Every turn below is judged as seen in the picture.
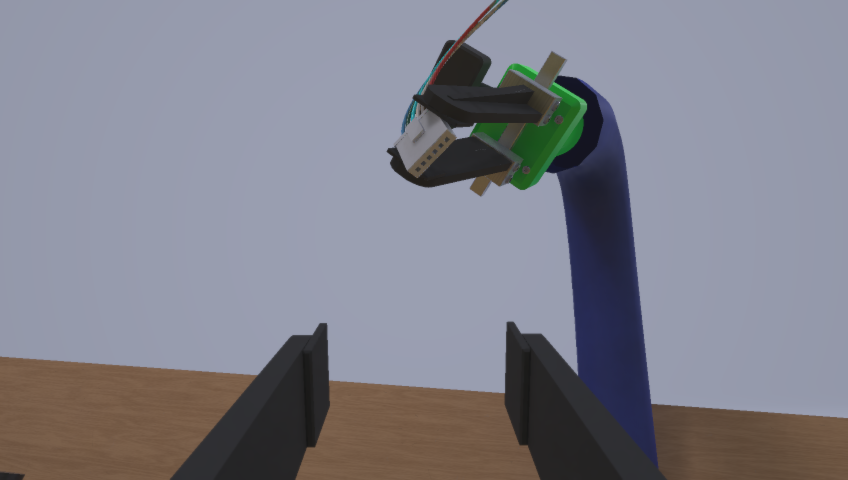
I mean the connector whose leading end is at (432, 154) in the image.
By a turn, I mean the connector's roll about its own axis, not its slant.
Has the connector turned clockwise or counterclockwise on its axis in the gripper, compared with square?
clockwise
